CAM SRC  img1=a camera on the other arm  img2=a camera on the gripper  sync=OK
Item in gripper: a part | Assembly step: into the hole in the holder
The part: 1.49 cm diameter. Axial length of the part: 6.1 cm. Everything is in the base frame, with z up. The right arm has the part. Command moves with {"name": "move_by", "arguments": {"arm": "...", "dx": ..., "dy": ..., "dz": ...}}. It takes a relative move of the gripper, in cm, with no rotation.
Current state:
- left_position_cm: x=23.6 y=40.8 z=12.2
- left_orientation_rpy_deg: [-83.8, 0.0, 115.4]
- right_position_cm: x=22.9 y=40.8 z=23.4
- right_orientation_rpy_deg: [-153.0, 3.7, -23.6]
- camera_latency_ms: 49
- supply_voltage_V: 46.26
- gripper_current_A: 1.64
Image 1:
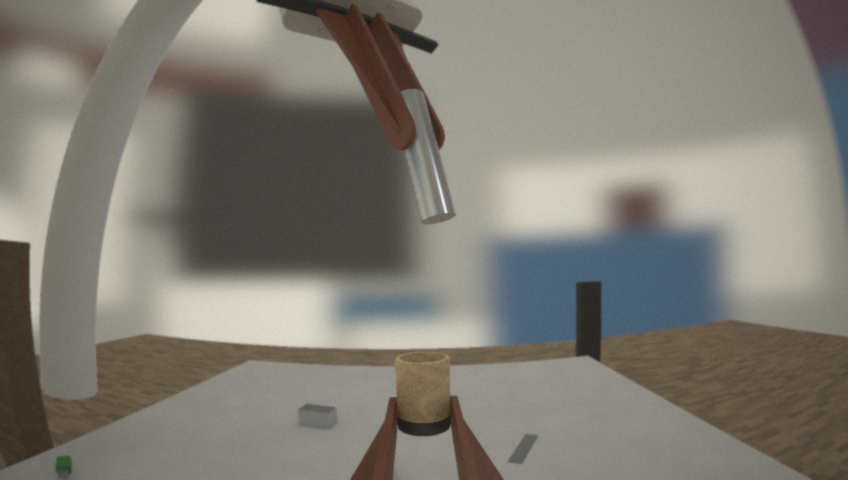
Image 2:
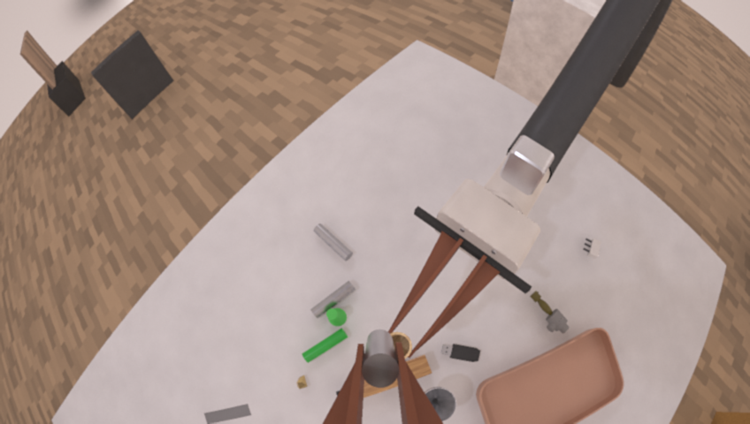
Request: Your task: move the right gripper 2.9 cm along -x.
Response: {"name": "move_by", "arguments": {"arm": "right", "dx": -2.9, "dy": 0.0, "dz": 0.0}}
